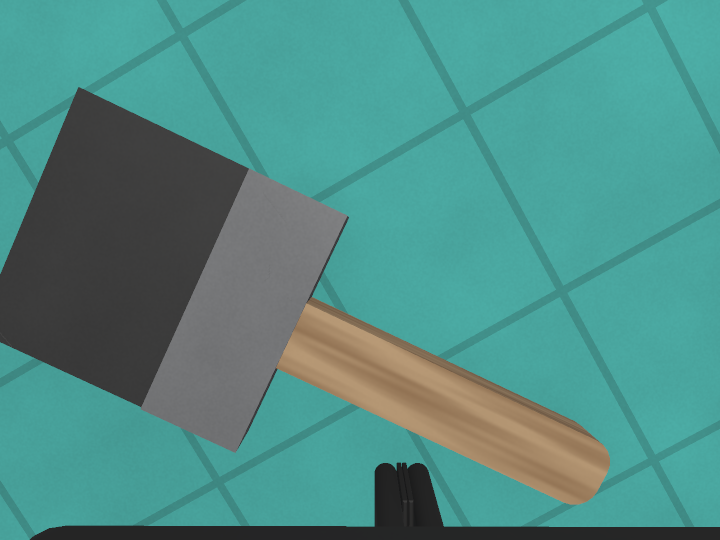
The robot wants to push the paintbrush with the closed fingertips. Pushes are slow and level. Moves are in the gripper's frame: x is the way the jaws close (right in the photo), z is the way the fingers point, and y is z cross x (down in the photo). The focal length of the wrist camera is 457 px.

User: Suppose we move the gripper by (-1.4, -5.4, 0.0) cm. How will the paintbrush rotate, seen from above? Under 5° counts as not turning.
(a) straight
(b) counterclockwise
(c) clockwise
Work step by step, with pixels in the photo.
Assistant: The push goes from (401, 497) to (348, 291).
In the photo, it goes mostly up.
The center of mass is at (257, 313).
The push's line passes right of the center of mass.
Pushing up, right of the center of mass, turns it counterclockwise.
Answer: b
